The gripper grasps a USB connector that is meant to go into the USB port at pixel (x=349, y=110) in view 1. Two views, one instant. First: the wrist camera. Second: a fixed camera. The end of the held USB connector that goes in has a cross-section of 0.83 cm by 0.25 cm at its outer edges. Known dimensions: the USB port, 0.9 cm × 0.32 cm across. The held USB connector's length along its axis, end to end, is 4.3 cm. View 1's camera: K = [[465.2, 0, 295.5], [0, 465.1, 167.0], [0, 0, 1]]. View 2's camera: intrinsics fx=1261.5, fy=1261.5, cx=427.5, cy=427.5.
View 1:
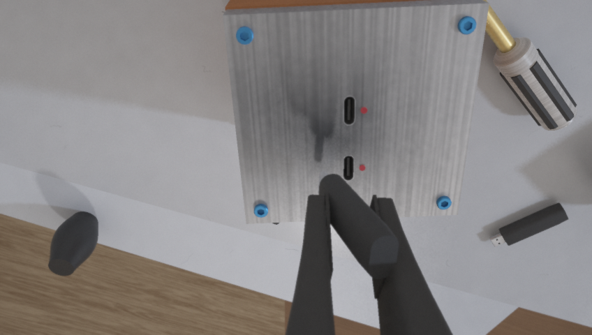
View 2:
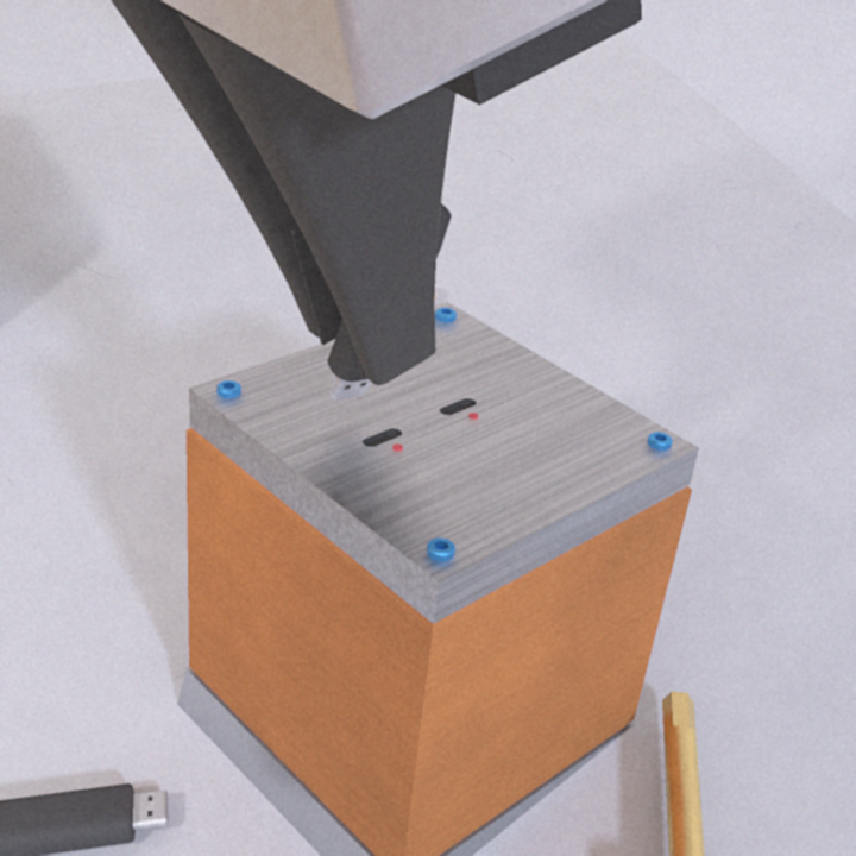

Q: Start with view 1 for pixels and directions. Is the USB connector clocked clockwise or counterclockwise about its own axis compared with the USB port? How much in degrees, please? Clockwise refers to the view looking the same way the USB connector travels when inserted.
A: Clockwise, 5.8°
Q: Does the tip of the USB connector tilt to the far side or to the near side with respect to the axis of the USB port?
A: Far side
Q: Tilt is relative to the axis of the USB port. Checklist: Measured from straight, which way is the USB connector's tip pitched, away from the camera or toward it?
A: The tip is pitched 1.7° away from the camera.
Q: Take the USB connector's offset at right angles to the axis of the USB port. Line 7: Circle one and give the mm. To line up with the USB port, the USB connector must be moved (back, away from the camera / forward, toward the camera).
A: Forward, toward the camera, 19.5 mm
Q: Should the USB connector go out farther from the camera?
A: No
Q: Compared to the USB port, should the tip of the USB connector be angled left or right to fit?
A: Right.
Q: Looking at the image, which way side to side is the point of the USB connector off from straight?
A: Left
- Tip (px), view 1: (322, 183)
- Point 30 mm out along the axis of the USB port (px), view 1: (363, 156)
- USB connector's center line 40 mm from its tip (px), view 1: (378, 251)
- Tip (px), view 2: (347, 394)
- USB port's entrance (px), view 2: (458, 406)
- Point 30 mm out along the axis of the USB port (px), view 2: (475, 268)
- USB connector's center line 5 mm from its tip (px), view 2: (354, 374)
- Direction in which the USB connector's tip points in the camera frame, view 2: [-0.33, 0.70, 0.63]
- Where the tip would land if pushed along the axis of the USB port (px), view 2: (345, 419)
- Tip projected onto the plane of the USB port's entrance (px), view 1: (321, 174)
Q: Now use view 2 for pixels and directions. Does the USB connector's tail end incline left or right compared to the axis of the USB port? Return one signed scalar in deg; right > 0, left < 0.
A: 14.3
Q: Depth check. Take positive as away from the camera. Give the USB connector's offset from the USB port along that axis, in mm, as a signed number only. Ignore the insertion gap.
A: -8.6
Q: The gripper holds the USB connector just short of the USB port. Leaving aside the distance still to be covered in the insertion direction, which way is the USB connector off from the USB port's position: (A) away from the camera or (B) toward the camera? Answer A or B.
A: B
